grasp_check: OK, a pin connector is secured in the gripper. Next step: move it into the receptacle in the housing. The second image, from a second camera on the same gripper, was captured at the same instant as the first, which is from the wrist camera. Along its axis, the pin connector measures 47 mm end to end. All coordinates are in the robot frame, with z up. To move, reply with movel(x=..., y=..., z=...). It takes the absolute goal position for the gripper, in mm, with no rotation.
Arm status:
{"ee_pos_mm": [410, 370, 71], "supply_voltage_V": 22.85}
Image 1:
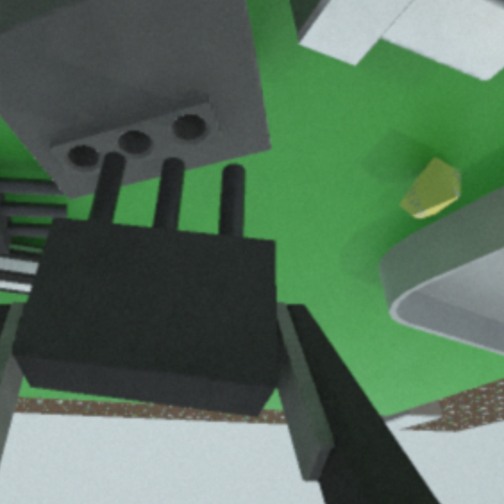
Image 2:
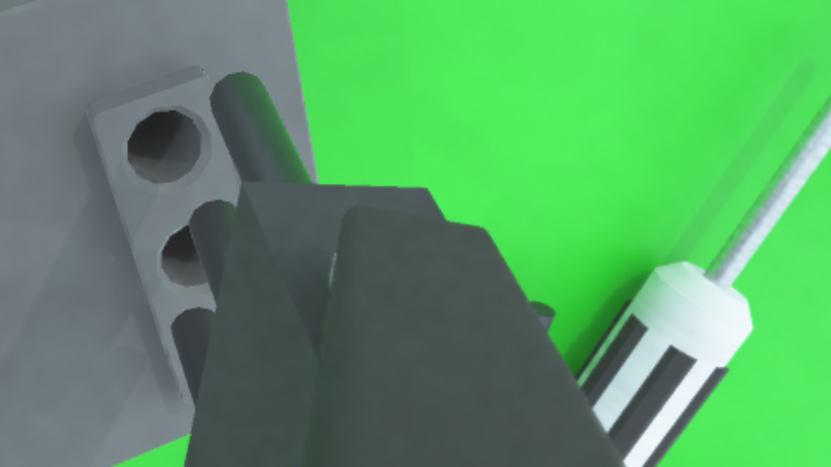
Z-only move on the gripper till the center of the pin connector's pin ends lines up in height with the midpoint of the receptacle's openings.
movel(x=410, y=370, z=63)
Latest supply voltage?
22.85 V
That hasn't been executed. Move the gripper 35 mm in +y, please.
movel(x=410, y=405, z=71)
